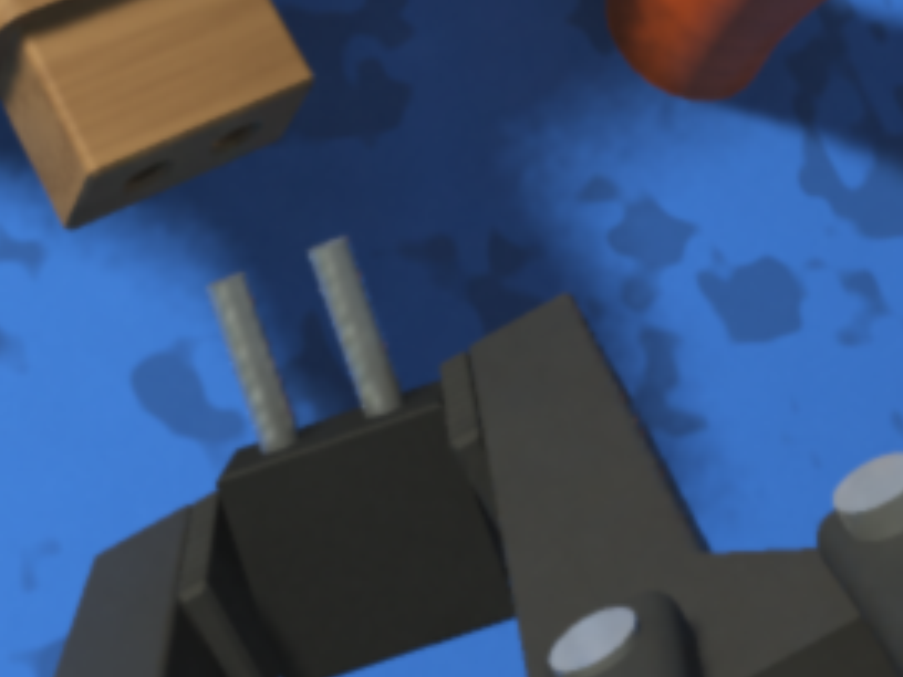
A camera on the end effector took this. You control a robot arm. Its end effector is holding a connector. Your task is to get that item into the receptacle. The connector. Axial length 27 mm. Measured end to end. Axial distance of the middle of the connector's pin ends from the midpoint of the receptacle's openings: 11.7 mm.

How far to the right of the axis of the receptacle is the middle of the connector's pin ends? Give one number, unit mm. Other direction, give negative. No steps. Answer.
1.9
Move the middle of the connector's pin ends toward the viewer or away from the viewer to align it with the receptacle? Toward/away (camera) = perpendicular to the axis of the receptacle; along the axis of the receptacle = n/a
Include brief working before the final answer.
Tip at (276, 262), receptacle at (191, 157)
Gap along the axis ≈ 11.7 mm
Pushed straight in, it lands at (202, 122)
Its miss has a component of 25.4 px toward the viewer
Scale that way ≈ 3.39 px/mm
Offset = 25.4 / 3.39 = 7.5 mm
So: away
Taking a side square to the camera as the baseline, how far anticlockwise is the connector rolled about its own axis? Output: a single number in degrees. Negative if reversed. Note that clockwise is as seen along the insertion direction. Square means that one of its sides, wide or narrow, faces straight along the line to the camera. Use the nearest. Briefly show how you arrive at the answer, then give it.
Across its tip, its midline runs from (206, 286) to (347, 237)
Square to the camera, that would run from (205, 288) to (347, 235)
So it's rolled about 10° anticlockwise
So: 10
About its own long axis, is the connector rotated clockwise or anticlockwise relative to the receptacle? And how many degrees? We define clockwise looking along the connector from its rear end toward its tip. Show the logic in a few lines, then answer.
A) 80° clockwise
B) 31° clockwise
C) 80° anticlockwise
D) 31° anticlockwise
Across its tip, its midline runs from (206, 286) to (347, 237)
Matched to the receptacle, that would run from (210, 289) to (340, 235)
So it's rolled about 31° anticlockwise
So: D
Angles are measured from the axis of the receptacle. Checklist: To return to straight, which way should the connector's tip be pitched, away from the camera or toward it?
The tip should be pitched 17° away from the camera.
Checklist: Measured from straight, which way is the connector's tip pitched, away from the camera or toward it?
The tip is pitched 17° toward the camera.
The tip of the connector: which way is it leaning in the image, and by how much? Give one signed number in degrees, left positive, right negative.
-9°
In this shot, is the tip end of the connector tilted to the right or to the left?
It's tilted to the right.
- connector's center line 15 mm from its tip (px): (347, 466)
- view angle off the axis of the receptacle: 76°
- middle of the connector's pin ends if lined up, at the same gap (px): (263, 292)
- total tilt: 19°
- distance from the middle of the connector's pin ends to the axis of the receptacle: 7.7 mm
